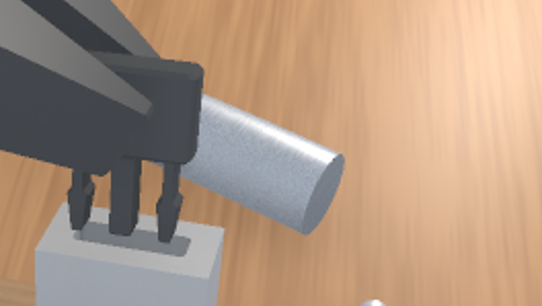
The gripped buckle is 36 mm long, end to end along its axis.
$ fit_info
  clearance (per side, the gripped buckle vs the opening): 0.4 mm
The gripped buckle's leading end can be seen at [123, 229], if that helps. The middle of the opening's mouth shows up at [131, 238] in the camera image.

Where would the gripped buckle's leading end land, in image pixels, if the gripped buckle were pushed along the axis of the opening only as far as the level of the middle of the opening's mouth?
[123, 236]

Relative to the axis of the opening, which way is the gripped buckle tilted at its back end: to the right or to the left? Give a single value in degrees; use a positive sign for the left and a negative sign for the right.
0

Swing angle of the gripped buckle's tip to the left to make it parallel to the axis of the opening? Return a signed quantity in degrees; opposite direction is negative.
0

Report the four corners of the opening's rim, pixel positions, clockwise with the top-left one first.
[81, 219], [192, 237], [184, 257], [71, 239]

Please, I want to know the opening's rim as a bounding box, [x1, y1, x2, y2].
[71, 219, 192, 257]

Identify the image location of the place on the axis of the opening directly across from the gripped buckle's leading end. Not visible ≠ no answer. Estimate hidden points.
[132, 230]

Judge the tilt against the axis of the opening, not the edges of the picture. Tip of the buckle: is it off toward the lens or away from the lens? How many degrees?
Toward the lens, 7°

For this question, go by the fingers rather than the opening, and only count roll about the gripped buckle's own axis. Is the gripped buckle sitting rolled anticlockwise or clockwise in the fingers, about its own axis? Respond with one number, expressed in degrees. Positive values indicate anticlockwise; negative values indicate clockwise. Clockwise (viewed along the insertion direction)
0

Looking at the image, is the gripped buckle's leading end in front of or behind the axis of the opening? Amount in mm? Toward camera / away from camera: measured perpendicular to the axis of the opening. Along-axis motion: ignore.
behind, 0.5 mm

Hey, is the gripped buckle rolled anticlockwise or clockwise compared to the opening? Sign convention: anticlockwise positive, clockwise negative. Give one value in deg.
0

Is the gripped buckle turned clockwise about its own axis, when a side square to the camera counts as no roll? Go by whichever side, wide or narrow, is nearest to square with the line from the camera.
yes

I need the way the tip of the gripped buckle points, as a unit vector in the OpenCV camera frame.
[-0.09, 0.86, 0.51]
